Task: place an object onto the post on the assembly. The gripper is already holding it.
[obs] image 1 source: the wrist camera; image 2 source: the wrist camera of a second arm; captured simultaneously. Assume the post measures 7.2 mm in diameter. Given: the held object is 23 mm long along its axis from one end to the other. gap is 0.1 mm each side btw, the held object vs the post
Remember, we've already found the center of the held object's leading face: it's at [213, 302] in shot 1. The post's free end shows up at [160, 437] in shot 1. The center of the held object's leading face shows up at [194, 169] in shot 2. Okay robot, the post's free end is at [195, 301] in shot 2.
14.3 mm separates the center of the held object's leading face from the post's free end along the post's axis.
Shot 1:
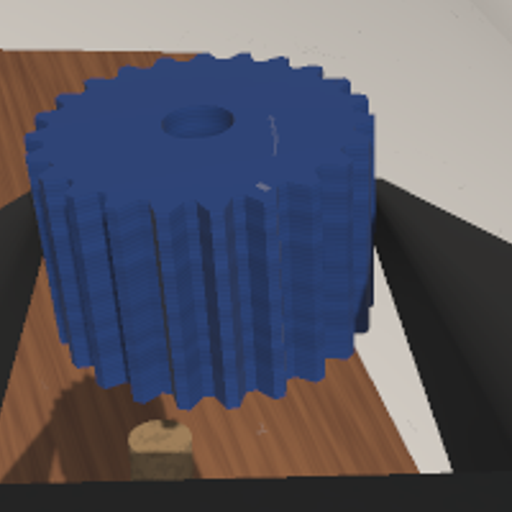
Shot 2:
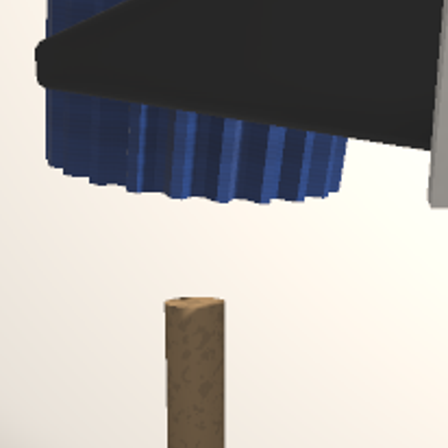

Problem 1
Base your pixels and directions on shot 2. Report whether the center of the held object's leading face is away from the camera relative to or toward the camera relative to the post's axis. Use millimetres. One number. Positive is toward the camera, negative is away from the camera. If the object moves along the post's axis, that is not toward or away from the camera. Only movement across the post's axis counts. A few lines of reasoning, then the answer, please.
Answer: Shot 2: leading end at [194, 169], post at [195, 301]
Shot 1: leading end at [213, 302], post at [160, 437]
Let g be the gap along the axis, d the offset away from shot 2's camera, and s the offset to the right in shot 2
s ≈ 0.0 mm
In shot 2 it looks 15.5 mm out along the axis: 0.99 g + 0.17 d = 15.5
In shot 1 it looks 6.8 mm across the axis (right is positive): 0.82 d + 0.57 s = 6.8
Solving: g = 14.2 mm, d = 8.3 mm
So: -8.3
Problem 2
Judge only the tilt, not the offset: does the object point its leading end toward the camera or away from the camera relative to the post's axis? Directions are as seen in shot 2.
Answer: Away
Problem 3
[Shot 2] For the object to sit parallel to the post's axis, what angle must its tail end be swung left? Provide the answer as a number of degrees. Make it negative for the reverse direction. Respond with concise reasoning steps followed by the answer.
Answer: Leading end at [194, 169]
10 mm back along its center line: [201, 77]
If it were straight, that would be at [193, 77]
The difference has a component of 8.7 px right
At about 8.65 px/mm, that's 8.7 / 8.65 = 1.0 mm
Its tail end leans asin(1.0 / 10) = 6° that way, so its leading end points left
So: +6
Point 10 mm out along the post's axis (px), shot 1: [156, 360]
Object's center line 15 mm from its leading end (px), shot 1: [203, 187]
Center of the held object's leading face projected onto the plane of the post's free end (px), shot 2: [195, 290]
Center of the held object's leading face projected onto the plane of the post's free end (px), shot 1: [217, 411]
